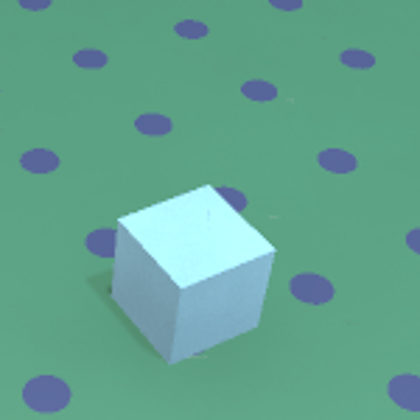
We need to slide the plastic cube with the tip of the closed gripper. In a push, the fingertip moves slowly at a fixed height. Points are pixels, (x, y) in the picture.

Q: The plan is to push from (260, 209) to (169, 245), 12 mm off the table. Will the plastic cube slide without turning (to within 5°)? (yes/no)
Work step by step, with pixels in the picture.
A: In the picture, it goes mostly left.
The center of mass is at (189, 274).
The push's line passes above the center of mass.
Pushing left, above the center of mass, turns it counterclockwise.
Answer: no
